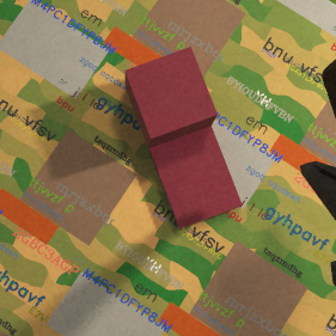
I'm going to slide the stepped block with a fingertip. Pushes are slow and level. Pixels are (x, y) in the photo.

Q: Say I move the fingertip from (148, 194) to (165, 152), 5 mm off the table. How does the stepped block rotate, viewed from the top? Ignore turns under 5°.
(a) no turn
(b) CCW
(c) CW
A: b
